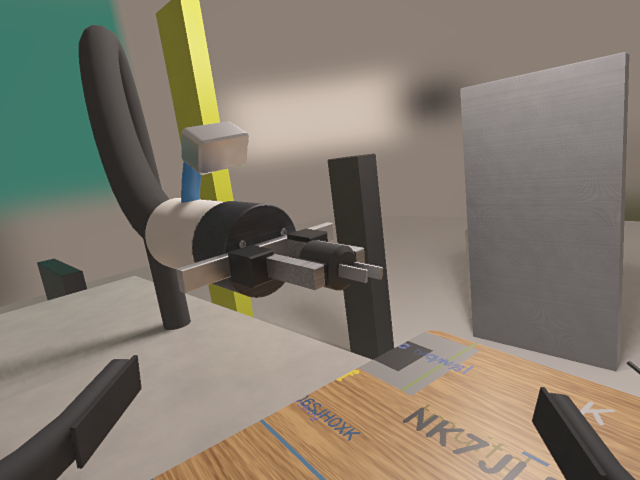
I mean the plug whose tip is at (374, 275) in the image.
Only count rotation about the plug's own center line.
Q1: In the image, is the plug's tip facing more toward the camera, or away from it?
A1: toward
